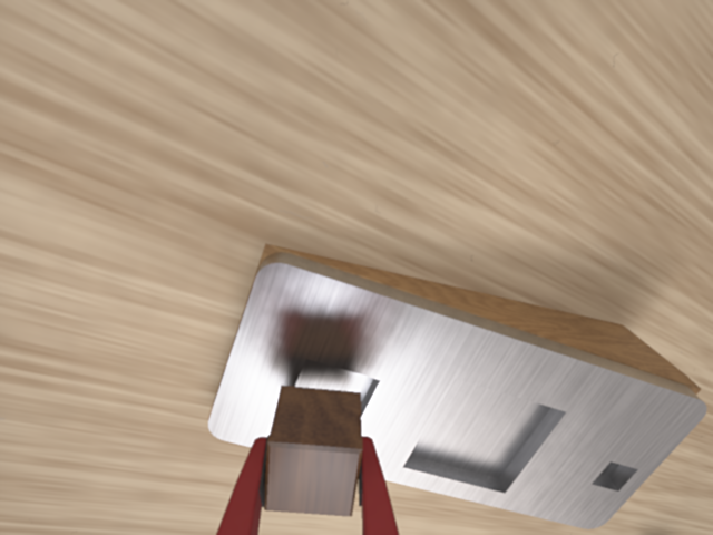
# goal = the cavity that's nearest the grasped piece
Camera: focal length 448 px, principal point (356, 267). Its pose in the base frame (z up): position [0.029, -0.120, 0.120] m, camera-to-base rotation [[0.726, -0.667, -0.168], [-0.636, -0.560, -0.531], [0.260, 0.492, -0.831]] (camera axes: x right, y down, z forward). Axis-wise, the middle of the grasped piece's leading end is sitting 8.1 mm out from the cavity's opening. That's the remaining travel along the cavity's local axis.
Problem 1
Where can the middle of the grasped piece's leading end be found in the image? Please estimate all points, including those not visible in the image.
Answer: (317, 418)
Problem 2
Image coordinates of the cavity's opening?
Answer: (330, 398)
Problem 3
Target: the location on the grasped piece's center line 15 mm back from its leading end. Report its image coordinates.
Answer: (314, 455)
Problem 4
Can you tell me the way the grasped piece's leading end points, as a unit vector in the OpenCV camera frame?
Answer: [-0.01, -0.38, 0.92]
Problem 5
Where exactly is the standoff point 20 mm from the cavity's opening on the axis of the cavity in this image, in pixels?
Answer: (329, 446)
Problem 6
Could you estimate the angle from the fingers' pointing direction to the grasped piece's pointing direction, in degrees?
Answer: 13
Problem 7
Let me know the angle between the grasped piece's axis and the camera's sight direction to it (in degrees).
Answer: 41
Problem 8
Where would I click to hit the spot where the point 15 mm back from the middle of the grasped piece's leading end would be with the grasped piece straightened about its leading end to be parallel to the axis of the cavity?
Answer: (315, 457)
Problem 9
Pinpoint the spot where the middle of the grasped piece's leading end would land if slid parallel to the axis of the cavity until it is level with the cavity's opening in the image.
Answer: (319, 400)
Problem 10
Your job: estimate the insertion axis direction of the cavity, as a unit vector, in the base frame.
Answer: [0.11, -0.22, -0.97]
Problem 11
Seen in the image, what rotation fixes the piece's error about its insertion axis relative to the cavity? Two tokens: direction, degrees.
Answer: clockwise 15
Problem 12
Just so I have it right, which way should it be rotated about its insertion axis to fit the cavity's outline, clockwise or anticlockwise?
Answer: Clockwise
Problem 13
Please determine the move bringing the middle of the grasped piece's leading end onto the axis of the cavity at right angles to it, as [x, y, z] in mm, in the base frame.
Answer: [3.3, -2.1, 0.8]
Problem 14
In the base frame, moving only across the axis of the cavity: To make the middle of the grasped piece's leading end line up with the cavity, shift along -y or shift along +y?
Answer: -y
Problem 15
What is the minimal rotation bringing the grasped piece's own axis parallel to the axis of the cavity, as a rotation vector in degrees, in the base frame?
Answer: [3, -1, 1]
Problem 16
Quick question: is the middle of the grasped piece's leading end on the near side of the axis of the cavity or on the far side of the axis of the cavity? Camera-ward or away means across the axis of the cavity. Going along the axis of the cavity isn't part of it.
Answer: Far side
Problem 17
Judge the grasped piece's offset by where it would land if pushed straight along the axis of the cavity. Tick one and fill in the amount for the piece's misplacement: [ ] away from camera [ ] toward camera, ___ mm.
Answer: Away from camera, 0.8 mm
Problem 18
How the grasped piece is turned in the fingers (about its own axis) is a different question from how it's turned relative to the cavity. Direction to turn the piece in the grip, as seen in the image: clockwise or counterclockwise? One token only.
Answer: counterclockwise
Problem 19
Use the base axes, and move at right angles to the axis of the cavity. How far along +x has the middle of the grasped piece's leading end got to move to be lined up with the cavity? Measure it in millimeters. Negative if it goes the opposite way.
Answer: 3.3
